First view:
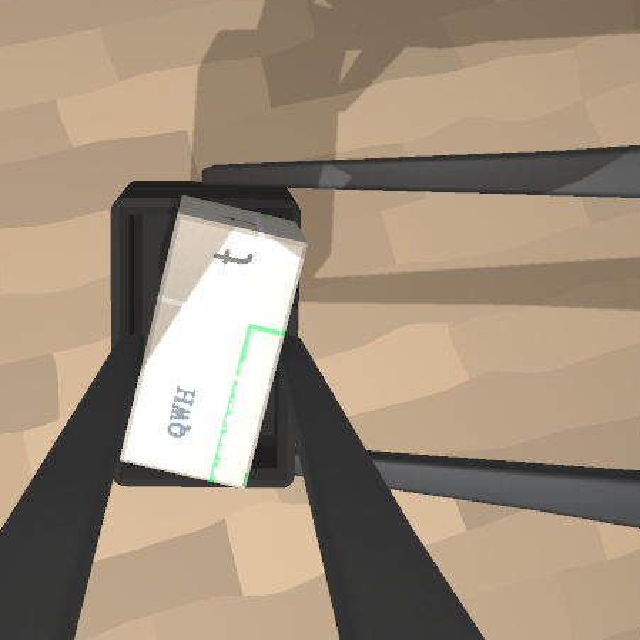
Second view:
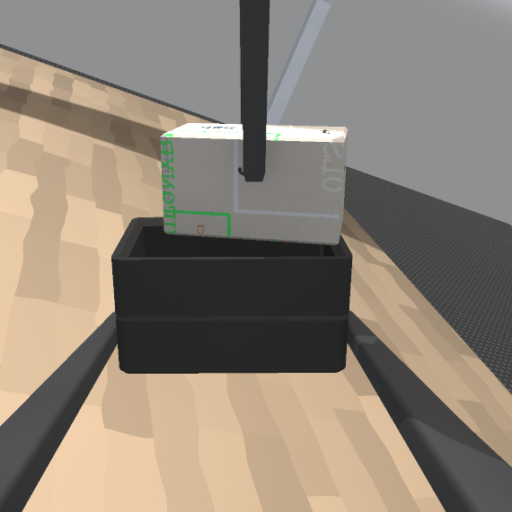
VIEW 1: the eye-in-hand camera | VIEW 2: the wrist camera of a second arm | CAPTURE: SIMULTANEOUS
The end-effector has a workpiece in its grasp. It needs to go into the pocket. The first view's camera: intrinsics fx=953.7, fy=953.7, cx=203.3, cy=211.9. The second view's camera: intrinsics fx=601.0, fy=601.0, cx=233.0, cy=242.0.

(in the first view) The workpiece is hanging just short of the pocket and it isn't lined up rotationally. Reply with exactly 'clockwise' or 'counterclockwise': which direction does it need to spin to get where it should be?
counterclockwise

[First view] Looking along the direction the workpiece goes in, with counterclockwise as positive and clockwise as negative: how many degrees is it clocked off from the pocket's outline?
-12.8°

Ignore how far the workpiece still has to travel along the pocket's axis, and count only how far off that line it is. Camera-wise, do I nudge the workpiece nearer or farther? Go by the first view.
farther

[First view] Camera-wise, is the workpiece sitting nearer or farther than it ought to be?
nearer

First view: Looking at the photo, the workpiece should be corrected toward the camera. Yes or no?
No

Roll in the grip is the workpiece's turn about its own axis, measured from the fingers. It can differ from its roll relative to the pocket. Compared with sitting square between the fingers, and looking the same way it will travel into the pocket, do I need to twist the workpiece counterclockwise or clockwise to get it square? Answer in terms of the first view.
counterclockwise

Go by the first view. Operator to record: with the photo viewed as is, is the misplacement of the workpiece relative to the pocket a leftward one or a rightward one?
Rightward

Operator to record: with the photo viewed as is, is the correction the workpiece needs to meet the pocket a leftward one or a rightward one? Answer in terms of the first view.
Leftward
